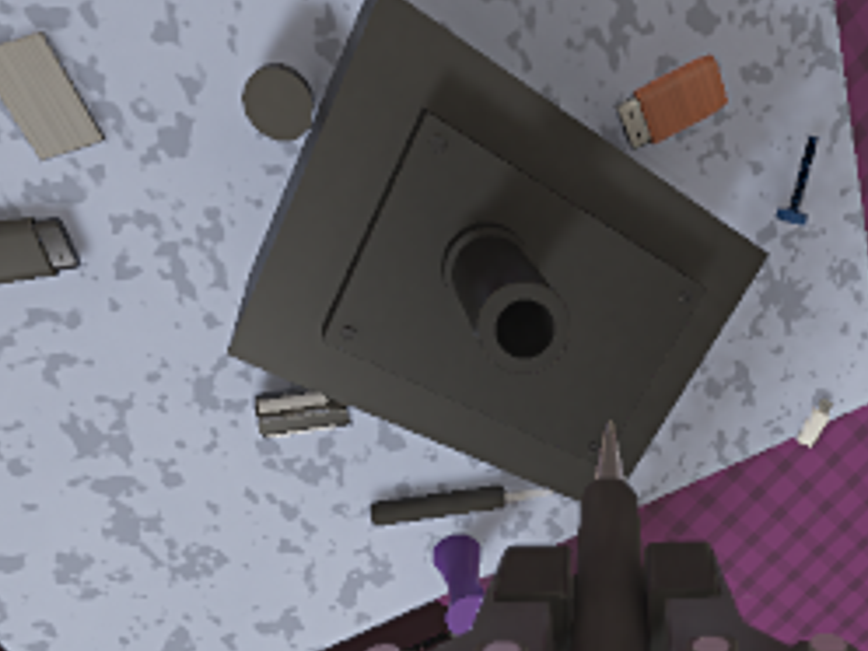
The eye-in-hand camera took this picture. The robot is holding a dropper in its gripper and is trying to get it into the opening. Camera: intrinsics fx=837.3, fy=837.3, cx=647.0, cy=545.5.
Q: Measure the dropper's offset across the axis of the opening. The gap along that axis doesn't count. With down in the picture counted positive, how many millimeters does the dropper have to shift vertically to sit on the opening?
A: -25.3 mm
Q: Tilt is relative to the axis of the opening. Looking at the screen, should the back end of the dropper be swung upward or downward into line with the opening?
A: downward
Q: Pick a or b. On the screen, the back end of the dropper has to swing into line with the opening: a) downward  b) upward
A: a
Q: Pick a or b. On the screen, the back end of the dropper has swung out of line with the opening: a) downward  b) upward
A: b
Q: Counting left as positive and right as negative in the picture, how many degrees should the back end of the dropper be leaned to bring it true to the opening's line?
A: -16°
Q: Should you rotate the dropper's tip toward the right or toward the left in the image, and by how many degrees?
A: Toward the left, 16°
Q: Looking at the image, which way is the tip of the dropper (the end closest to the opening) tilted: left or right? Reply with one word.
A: right
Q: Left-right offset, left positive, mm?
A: -19.3 mm
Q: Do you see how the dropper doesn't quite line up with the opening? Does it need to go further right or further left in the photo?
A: It needs to go further left.
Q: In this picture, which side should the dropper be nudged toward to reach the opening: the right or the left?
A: It should be nudged toward the left.
